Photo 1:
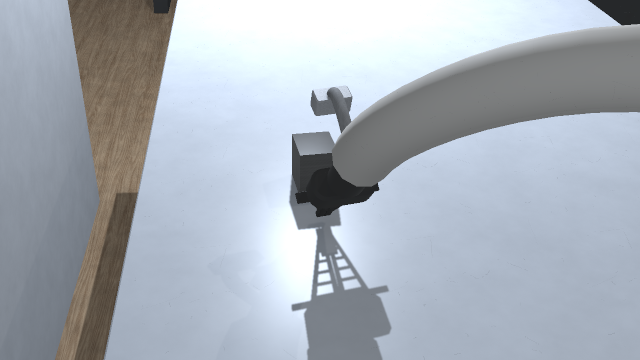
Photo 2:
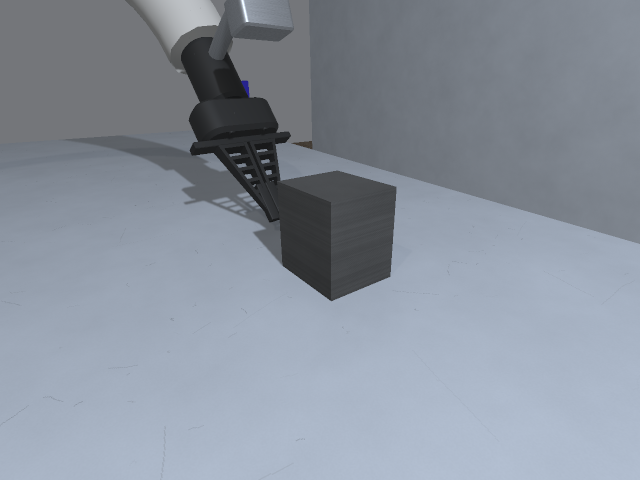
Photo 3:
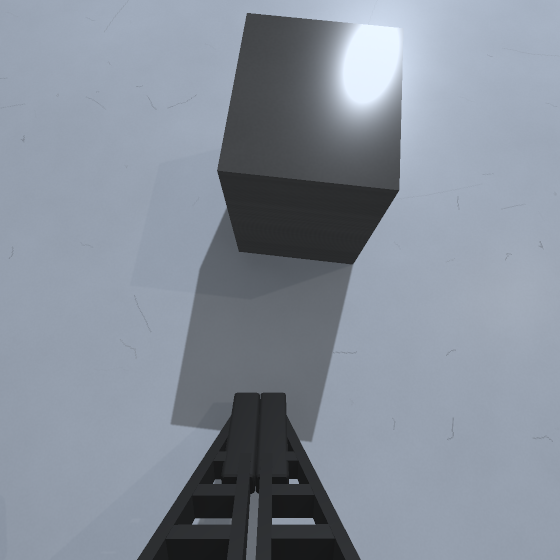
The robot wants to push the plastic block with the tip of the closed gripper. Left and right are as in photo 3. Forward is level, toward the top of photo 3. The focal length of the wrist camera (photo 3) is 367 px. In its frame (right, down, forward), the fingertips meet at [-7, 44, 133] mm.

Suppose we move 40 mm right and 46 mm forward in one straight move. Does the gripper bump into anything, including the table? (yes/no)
no
